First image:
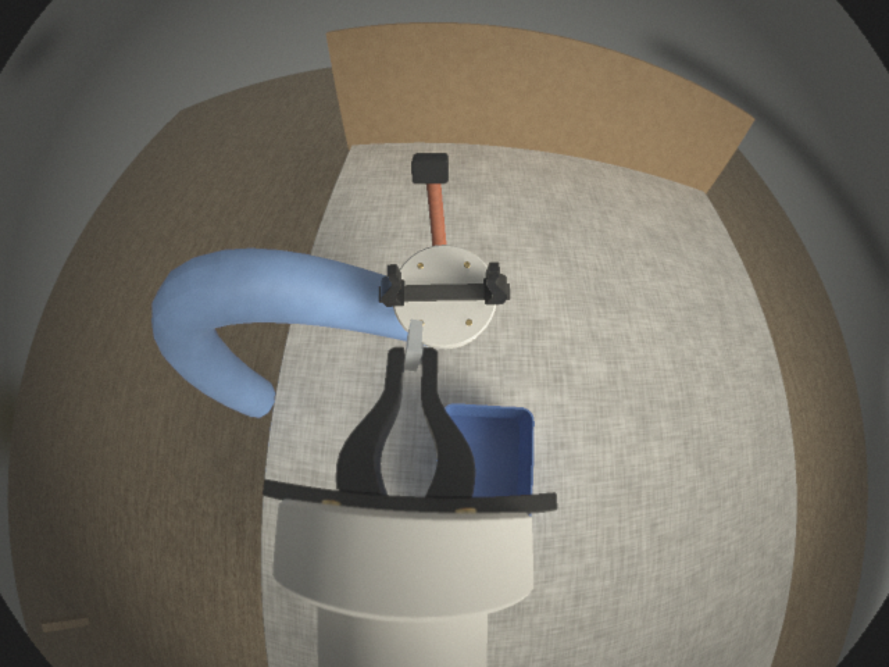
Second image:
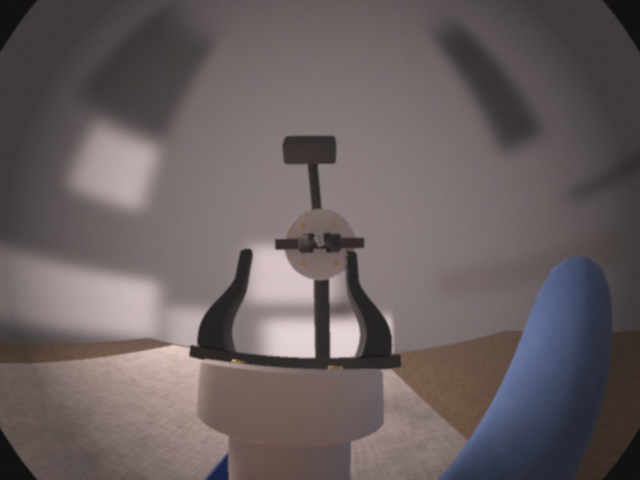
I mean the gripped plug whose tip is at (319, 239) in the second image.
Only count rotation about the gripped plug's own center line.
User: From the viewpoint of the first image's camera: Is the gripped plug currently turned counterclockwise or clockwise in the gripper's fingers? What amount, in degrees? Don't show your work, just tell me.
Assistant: clockwise, 12 degrees
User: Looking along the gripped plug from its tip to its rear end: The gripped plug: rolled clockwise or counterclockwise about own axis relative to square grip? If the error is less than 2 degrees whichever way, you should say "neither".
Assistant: counterclockwise
